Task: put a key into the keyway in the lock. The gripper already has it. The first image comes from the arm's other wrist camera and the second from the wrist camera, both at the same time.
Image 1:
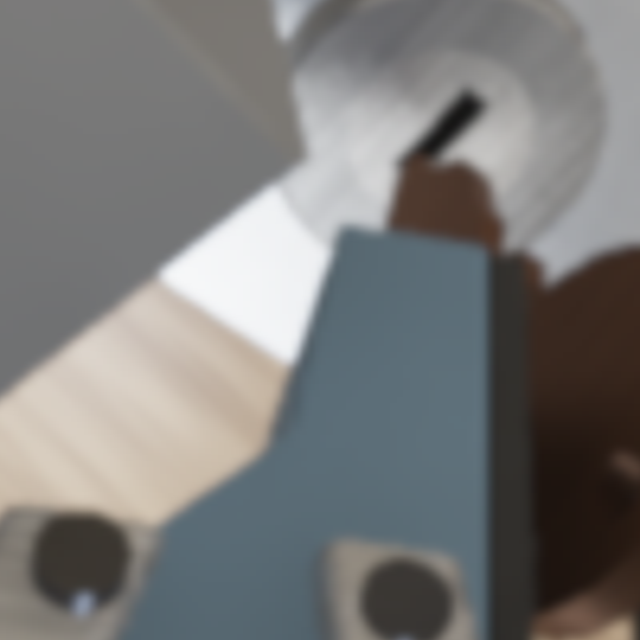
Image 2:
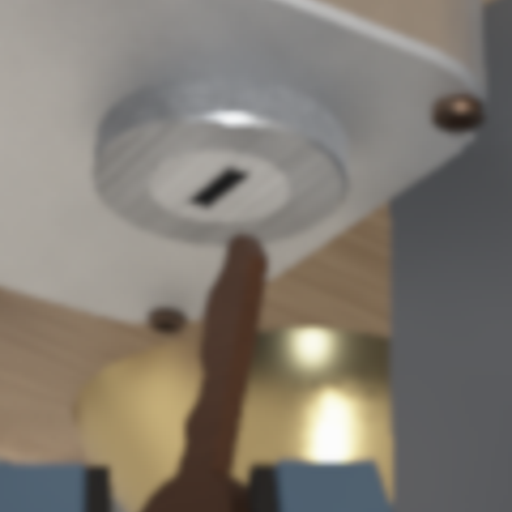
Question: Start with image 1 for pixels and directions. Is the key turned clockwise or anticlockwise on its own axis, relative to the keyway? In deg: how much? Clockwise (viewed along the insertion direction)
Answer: anticlockwise, 1°

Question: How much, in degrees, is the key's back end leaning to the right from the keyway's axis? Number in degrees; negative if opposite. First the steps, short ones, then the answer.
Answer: Tip at (416, 171)
30 mm back along its center line: (566, 396)
If it were straight, that would be at (495, 428)
The difference has a component of 77.5 px to the right
At about 17.35 px/mm, that's 77.5 / 17.35 = 4.5 mm
Its back end leans asin(4.5 / 30) = 9° that way, so its tip points to the left
Answer: 9

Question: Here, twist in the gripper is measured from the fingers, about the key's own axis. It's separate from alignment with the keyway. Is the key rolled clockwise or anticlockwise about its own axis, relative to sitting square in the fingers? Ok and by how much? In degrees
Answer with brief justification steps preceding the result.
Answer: Across its tip, its midline runs from (406, 183) to (426, 158)
Square in the fingers, that would run from (412, 185) to (420, 156)
So it's rolled about 28° clockwise
Answer: clockwise, 28°
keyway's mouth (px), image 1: (441, 135)
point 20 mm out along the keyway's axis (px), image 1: (491, 285)
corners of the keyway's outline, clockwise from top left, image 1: (466, 85), (492, 105), (416, 183), (390, 164)
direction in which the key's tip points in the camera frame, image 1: [-0.29, -0.34, 0.90]
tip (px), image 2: (244, 239)
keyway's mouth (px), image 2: (218, 187)
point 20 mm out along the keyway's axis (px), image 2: (208, 378)
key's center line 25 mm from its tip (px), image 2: (197, 494)
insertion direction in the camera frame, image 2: [0.09, -0.87, 0.48]
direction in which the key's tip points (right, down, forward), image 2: [0.21, -0.90, 0.39]
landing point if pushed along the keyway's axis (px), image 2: (246, 188)
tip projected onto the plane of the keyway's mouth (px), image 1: (404, 132)
